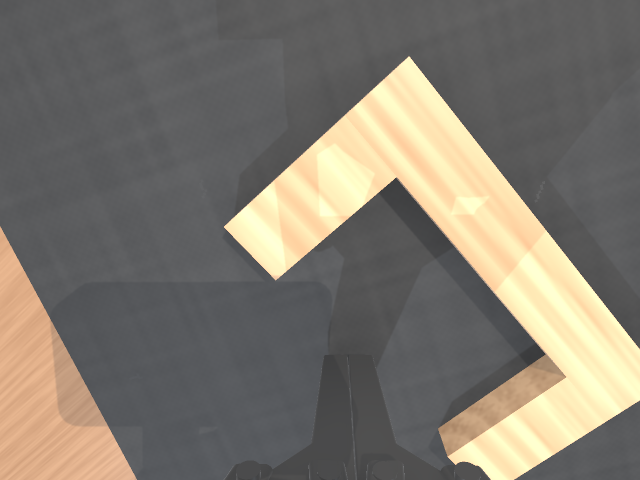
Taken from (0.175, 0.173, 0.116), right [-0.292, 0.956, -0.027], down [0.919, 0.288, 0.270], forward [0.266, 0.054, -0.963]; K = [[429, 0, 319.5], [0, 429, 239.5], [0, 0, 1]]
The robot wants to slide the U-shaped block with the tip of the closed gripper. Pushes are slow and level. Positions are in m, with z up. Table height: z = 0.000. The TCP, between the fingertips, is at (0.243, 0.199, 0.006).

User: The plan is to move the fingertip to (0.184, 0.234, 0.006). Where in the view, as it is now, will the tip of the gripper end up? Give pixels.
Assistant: (543, 226)

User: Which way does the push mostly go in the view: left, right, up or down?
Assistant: right

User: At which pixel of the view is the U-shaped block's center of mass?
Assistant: (470, 281)

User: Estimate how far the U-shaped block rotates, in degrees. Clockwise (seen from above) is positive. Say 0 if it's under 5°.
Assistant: 0

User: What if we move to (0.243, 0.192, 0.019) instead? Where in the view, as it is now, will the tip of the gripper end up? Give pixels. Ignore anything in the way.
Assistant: (324, 398)
